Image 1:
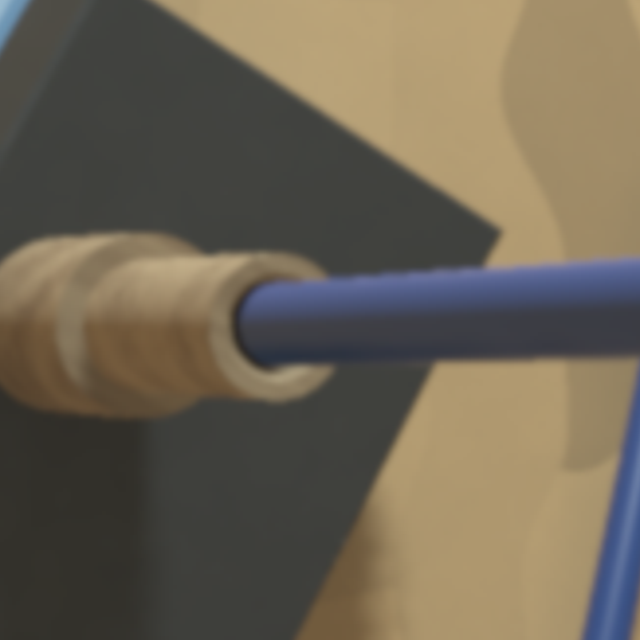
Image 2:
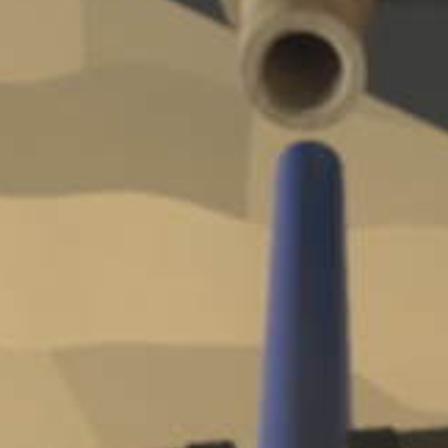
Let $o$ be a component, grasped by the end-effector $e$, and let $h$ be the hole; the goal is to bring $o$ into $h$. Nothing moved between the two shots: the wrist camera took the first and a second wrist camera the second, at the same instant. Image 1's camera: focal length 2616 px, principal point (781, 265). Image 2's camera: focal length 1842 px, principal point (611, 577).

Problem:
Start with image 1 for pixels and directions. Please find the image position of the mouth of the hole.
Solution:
(278, 326)
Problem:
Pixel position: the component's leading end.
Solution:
(278, 325)
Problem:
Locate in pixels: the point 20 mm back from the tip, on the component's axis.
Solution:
(441, 317)
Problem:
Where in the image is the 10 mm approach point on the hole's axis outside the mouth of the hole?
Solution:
(343, 327)
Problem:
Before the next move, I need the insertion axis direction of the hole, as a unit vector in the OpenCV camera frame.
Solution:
[-0.58, 0.02, 0.82]
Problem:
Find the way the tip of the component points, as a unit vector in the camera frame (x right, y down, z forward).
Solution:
[-0.62, 0.04, 0.78]
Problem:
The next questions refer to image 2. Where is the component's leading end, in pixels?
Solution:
(309, 173)
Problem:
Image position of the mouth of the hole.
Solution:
(303, 72)
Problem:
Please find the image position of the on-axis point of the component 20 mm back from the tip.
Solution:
(308, 266)
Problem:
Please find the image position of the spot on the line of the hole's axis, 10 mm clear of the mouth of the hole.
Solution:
(306, 115)
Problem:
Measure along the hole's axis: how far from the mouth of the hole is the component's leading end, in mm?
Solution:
10.1 mm
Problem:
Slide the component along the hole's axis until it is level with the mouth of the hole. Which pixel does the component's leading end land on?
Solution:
(306, 127)
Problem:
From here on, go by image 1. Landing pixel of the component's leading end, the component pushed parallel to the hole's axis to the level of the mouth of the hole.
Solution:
(214, 324)
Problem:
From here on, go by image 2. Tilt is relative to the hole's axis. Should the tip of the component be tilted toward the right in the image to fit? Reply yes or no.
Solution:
no
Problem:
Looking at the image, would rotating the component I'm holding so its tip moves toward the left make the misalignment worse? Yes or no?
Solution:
No
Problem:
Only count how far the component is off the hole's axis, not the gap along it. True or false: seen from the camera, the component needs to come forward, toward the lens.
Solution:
True
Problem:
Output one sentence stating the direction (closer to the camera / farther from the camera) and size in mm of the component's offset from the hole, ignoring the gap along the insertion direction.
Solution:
The component is 4.6 mm farther from the camera.
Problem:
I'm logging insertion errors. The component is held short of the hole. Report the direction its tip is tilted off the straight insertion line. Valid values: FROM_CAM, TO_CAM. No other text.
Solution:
FROM_CAM
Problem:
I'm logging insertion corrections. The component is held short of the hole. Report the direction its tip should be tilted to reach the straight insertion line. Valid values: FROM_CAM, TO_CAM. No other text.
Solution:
TO_CAM
